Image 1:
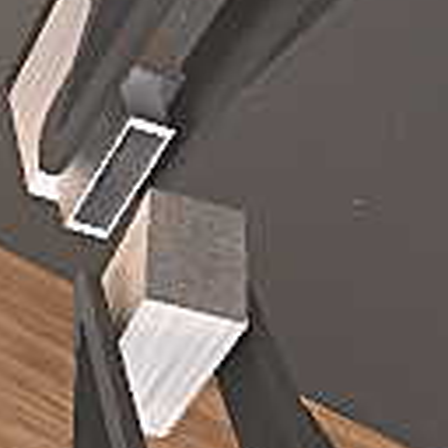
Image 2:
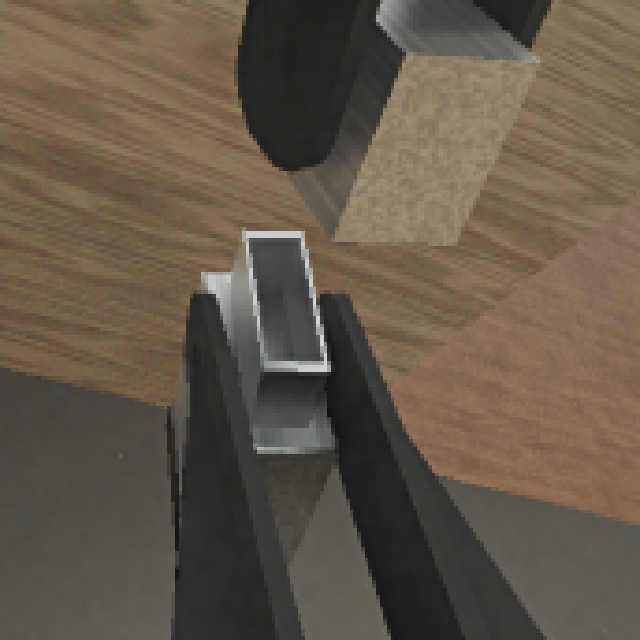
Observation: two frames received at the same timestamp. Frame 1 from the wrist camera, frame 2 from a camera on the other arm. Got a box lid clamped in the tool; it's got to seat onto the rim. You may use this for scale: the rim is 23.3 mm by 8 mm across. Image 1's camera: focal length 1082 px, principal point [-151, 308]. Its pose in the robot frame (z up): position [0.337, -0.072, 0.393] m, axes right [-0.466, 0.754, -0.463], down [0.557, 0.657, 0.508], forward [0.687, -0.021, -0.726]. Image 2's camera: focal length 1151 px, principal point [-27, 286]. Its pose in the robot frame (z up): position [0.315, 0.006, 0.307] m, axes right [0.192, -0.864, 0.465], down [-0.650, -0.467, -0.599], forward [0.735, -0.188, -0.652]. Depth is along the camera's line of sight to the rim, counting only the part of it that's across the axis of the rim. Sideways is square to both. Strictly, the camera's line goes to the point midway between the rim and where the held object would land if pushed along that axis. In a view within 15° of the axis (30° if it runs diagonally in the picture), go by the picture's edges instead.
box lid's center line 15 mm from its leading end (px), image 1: [156, 342]
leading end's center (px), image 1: [159, 263]
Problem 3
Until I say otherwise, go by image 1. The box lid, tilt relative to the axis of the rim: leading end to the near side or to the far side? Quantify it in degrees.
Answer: 4 deg to the near side
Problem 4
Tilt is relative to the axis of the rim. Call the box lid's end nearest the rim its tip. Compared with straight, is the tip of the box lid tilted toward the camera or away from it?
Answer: The tip is tilted 4° toward the camera.
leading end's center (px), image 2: [335, 168]
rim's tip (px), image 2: [284, 297]
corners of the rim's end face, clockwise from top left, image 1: [131, 117], [174, 131], [105, 238], [64, 226]
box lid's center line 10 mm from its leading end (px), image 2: [366, 86]
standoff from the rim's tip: 25.7 mm
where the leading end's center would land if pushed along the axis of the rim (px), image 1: [126, 165]
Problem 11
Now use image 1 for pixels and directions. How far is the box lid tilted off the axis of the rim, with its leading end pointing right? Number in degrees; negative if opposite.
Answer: 15
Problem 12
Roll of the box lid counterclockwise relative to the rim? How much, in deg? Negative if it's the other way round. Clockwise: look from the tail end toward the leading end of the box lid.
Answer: 10
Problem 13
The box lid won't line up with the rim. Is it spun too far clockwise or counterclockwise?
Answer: It's spun 10° too far counterclockwise.
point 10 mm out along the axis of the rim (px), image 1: [129, 216]
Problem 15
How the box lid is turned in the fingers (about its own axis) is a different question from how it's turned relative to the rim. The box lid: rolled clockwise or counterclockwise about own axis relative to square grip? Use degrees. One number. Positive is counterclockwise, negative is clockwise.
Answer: -10
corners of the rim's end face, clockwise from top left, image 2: [242, 229], [302, 231], [330, 372], [263, 370]
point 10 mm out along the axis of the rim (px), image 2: [300, 244]
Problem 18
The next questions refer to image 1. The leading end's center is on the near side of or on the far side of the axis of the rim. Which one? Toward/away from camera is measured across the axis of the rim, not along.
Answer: near side
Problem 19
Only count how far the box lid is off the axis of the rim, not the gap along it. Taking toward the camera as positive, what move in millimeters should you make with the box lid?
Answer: -2.4 mm
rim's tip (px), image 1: [117, 180]
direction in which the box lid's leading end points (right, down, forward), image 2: [-0.14, 0.79, 0.60]
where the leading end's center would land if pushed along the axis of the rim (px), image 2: [288, 316]
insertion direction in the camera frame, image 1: [0.00, -0.67, 0.75]
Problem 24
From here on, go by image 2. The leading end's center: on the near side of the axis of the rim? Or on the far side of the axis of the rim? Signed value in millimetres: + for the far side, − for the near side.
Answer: -3.0
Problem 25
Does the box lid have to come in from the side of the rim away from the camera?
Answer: No
